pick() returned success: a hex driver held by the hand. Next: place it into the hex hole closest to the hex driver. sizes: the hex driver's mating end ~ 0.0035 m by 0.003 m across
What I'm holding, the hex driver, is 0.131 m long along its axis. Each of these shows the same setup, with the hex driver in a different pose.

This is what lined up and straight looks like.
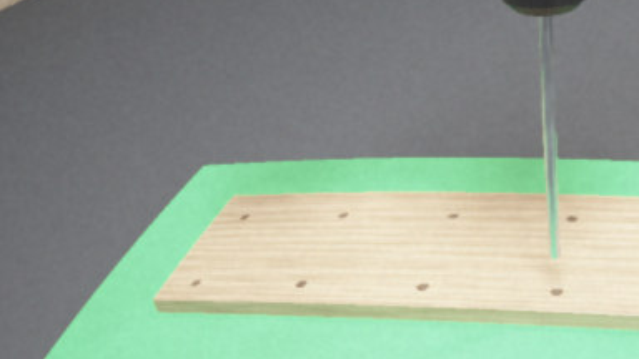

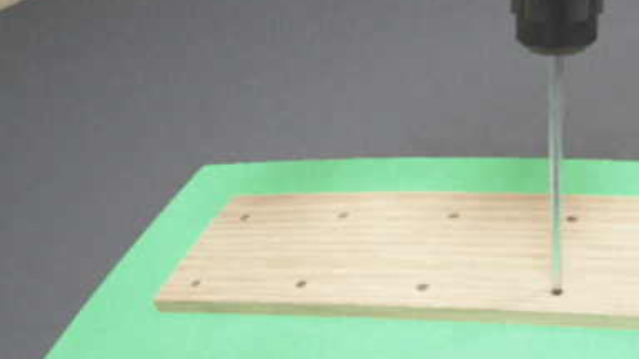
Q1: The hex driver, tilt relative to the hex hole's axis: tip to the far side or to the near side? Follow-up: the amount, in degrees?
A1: 3° to the near side
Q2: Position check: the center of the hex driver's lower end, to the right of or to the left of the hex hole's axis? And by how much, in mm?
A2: 0.2 mm right
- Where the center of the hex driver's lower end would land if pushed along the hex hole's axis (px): (557, 287)

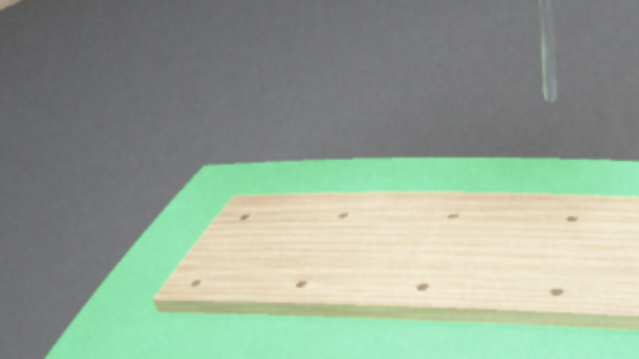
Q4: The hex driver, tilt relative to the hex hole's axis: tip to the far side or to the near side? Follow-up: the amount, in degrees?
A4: 3° to the far side
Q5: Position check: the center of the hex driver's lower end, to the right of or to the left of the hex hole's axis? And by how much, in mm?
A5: 0.6 mm right
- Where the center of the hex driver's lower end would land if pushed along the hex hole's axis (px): (557, 278)
